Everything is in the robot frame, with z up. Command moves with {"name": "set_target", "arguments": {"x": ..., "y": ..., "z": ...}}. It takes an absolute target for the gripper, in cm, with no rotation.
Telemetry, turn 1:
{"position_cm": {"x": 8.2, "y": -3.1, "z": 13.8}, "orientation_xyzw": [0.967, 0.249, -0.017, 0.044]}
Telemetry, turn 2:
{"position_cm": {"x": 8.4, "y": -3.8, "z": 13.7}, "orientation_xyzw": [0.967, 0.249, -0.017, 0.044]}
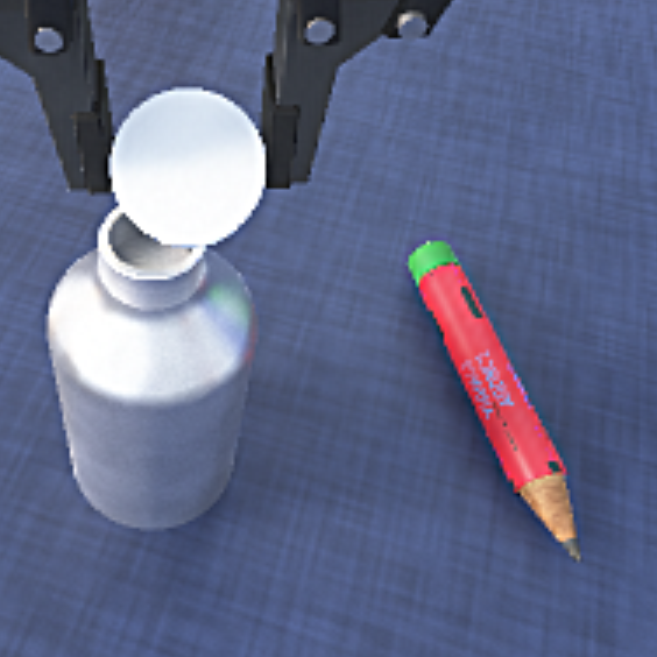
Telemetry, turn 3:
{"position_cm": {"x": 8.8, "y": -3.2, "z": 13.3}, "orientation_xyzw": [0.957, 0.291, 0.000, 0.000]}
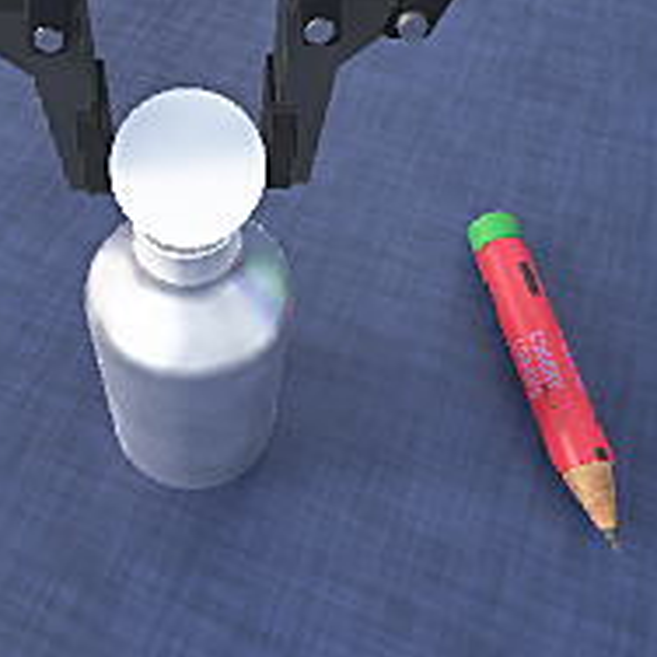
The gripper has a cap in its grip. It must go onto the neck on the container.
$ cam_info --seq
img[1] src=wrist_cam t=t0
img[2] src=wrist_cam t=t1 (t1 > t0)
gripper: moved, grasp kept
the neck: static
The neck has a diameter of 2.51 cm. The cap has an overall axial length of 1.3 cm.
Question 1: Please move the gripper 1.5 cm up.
{"name": "set_target", "arguments": {"x": 8.8, "y": -3.2, "z": 14.8}}

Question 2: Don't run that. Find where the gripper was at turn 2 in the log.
{"x": 8.4, "y": -3.8, "z": 13.7}
